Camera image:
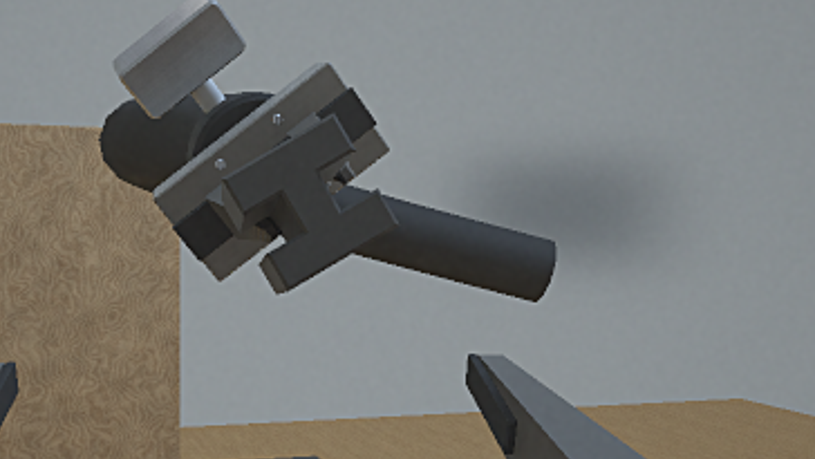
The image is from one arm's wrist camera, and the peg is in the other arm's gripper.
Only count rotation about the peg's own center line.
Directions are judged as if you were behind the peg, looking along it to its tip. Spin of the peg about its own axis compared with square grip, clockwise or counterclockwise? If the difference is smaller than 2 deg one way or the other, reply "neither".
Counterclockwise
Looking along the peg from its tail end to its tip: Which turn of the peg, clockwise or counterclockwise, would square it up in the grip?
Clockwise
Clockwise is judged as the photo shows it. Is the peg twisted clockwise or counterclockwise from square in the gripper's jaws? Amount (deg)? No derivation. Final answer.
Clockwise, 7.1 deg
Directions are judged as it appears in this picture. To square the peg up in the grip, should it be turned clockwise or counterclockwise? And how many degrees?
Counterclockwise, 7.1 deg
